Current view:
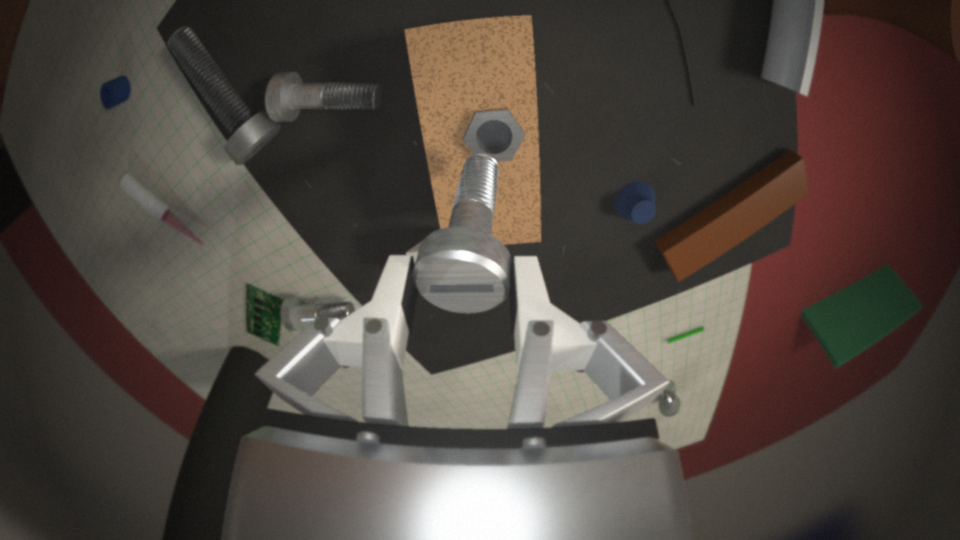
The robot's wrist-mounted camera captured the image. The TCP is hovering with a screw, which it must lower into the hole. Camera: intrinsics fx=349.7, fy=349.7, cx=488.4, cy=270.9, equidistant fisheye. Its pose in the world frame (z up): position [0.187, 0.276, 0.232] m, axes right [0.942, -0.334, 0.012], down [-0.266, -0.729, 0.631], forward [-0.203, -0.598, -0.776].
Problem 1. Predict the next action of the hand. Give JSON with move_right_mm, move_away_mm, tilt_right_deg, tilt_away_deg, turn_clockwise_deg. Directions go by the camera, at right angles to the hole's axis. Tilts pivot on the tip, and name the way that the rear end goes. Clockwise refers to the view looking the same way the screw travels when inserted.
{"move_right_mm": 6.1, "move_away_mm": -10.0, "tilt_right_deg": 6, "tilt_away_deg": -11, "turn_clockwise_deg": 0}
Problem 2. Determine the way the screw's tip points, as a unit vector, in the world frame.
[0.15, 0.15, -0.98]
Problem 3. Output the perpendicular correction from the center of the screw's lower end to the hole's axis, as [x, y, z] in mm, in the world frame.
[8.9, 7.6, 0.0]
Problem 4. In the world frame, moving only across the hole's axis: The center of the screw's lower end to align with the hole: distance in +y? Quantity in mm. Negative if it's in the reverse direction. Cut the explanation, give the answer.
+8
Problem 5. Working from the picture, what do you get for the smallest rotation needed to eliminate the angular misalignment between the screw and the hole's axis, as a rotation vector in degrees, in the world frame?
[-9, 9, 0]
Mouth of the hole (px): [494, 137]
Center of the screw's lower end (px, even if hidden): [481, 167]
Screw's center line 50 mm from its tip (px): [466, 250]
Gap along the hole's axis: 13 mm
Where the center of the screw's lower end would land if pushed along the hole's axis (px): [481, 157]
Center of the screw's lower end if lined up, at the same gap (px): [494, 146]
